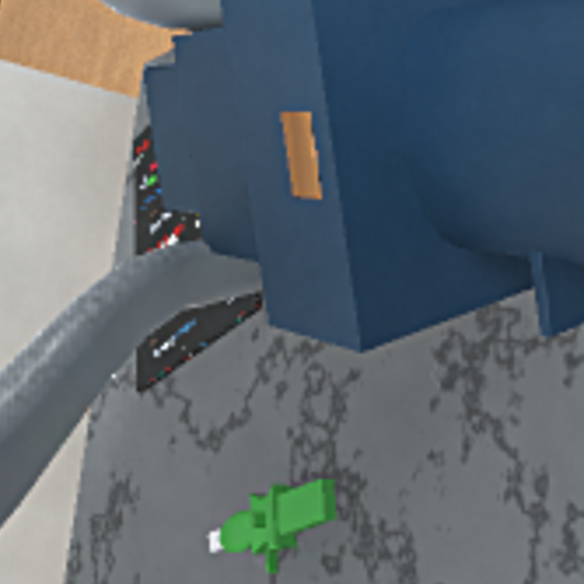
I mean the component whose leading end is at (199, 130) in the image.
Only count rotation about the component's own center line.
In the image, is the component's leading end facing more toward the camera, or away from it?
Away
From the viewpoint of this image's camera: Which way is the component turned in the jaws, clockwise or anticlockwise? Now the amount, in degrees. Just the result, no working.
Anticlockwise, 9°
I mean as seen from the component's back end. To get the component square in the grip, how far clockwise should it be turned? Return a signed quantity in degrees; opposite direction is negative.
9
